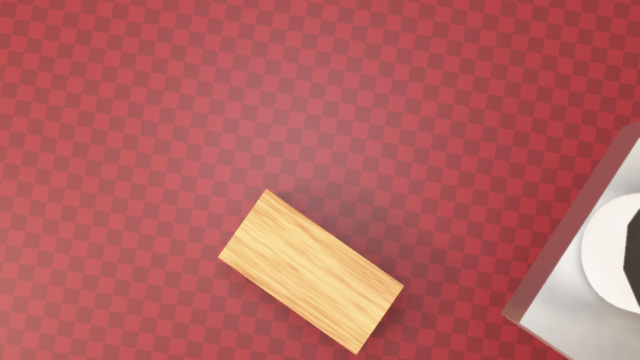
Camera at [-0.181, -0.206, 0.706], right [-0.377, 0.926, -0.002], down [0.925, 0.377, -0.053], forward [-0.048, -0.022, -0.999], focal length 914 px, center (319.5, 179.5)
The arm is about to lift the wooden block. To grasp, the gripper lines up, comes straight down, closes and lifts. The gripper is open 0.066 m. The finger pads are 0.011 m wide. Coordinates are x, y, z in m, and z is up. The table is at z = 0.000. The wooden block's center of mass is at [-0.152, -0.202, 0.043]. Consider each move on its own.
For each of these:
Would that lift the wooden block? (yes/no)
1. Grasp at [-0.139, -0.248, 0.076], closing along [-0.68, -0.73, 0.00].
no
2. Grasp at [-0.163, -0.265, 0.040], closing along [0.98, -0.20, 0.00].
yes
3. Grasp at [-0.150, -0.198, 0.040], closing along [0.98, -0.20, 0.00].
yes
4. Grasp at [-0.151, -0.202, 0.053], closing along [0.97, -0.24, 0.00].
yes
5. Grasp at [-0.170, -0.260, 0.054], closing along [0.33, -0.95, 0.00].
no
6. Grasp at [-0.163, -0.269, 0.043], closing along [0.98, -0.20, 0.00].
no
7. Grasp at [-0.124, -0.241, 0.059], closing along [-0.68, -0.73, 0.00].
no
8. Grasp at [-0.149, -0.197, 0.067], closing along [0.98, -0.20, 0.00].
yes
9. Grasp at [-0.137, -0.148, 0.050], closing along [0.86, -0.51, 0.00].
no
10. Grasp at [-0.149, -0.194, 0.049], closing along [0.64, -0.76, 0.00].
no
